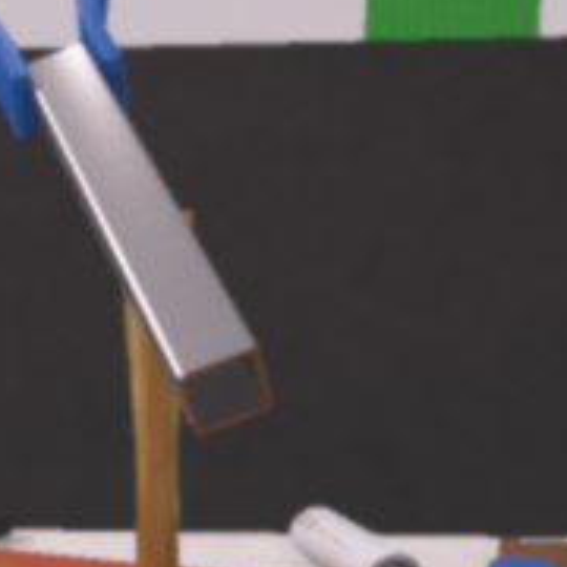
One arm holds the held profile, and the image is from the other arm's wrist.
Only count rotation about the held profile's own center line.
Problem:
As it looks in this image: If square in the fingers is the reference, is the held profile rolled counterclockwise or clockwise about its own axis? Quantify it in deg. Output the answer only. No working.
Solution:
counterclockwise, 12°
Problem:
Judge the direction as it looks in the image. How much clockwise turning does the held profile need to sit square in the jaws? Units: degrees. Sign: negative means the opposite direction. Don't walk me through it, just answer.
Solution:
12
